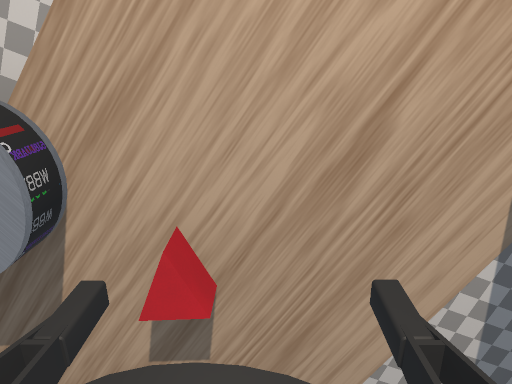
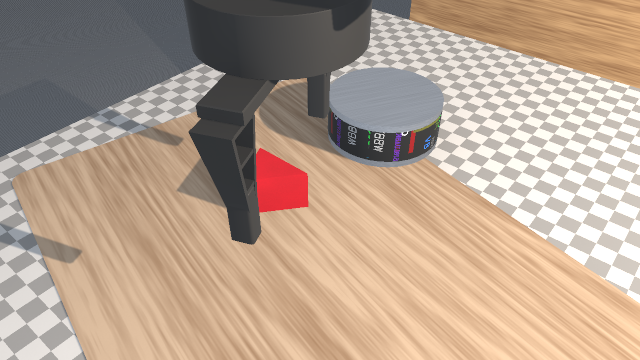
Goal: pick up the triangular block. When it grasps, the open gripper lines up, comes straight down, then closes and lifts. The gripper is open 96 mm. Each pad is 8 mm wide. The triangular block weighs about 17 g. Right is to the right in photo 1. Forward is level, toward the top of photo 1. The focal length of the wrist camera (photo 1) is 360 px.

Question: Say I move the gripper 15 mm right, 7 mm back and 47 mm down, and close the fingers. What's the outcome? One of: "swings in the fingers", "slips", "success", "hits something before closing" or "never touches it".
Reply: hits something before closing

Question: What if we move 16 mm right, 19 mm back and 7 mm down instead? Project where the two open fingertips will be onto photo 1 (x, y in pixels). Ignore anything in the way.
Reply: (159, 323) and (399, 323)

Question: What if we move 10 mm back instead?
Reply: (110, 314) and (366, 314)
